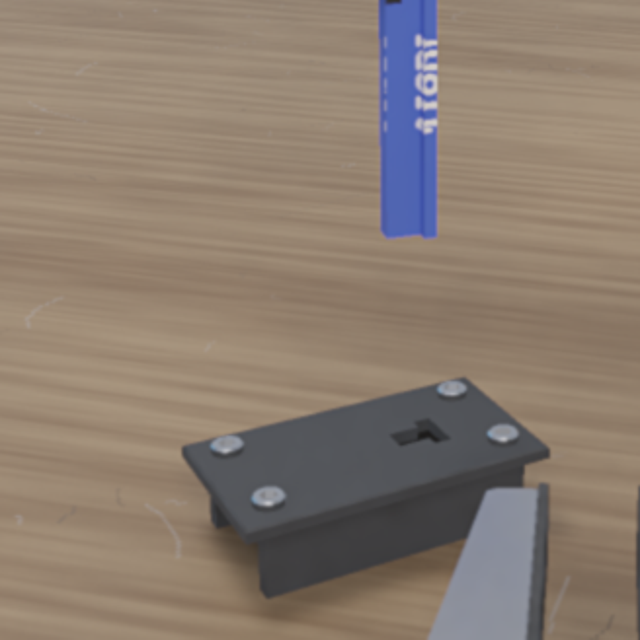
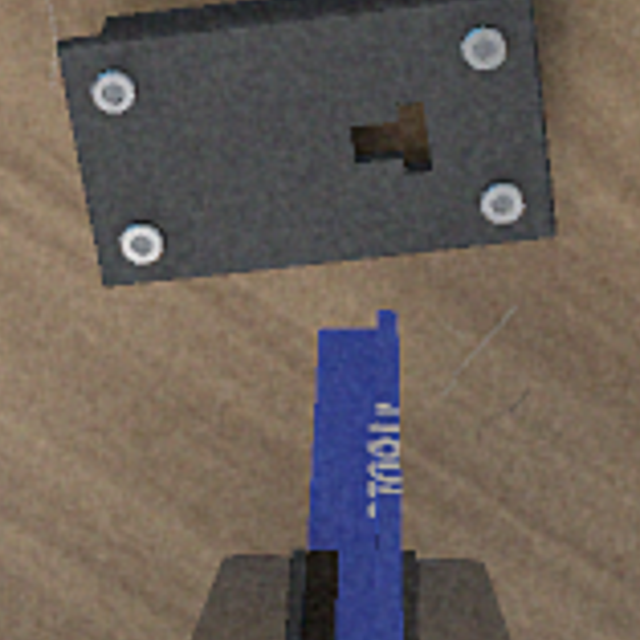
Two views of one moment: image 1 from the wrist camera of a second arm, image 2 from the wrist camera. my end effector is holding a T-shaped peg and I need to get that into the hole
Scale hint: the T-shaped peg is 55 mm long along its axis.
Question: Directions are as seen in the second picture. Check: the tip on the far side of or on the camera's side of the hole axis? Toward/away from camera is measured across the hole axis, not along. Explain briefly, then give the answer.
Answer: The second picture: tip at [358, 344], hole at [389, 141]
The first picture: tip at [406, 232], hole at [417, 434]
Let g be the gap along the axis, d the offset away from the second picture's camera, and s the offset to the right in the second picture
s ≈ -3.0 mm
In the second picture it looks 18.6 mm out along the axis: 0.4 g + 0.92 d + 0.02 s = 18.6
In the first picture it looks 29.9 mm out along the axis: 0.88 g - 0.45 d + 0.15 s = 29.9
Solving: g = 36.7 mm, d = 4.3 mm
=> far side
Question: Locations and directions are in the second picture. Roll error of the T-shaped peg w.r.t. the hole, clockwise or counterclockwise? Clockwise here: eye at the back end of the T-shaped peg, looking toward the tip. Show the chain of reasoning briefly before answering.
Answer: Across its tip, its midline runs from [318, 343] to [397, 345]
Matched to the hole, that would run from [319, 348] to [396, 340]
So it's rolled about 8° clockwise
=> clockwise
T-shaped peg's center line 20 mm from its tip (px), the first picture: [406, 105]
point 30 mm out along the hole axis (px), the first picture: [416, 260]
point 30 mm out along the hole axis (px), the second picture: [391, 268]
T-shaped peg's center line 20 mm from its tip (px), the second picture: [355, 459]
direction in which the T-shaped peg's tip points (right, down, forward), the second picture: [0.01, -0.33, 0.94]
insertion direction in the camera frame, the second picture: [0.01, -0.33, 0.94]
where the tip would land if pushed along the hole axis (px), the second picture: [361, 179]
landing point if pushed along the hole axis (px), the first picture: [407, 450]
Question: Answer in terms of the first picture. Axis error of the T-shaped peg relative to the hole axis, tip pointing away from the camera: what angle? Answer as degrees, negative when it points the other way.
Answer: 0
